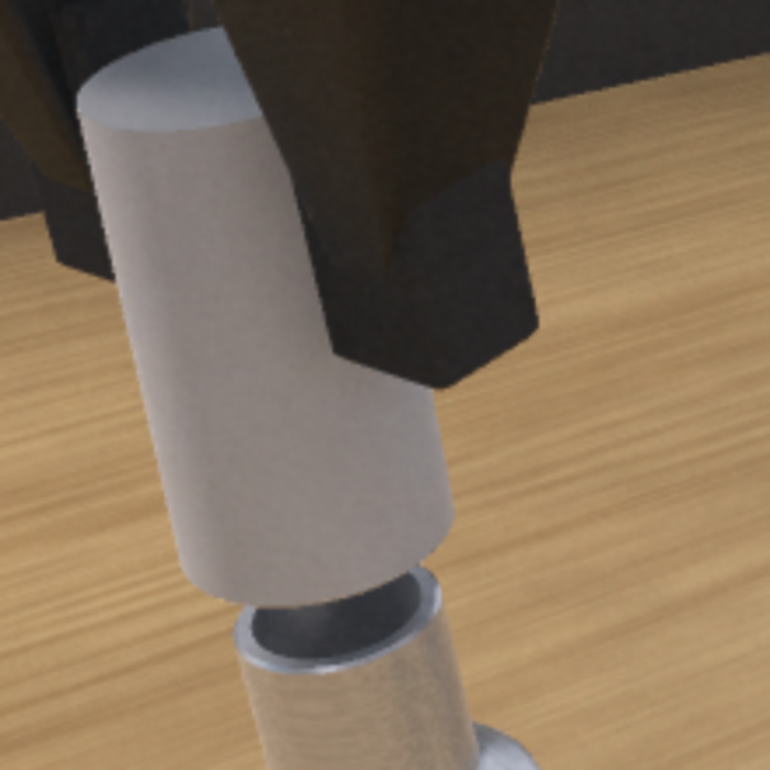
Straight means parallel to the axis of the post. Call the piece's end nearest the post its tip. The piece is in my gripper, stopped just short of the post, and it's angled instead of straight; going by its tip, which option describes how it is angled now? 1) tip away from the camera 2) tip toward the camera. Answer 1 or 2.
2

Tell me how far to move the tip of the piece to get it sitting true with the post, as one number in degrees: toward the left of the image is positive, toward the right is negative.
-2.0°
